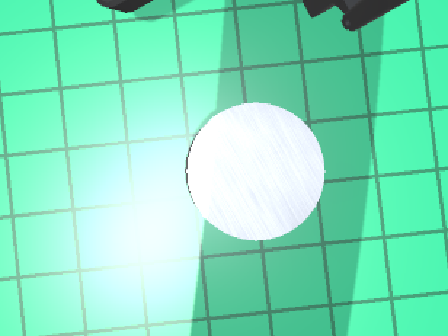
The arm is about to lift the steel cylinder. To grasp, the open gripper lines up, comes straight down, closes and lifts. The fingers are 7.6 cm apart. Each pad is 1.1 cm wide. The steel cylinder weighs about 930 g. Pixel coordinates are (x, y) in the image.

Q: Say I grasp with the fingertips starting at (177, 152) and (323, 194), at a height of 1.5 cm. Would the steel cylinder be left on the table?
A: No
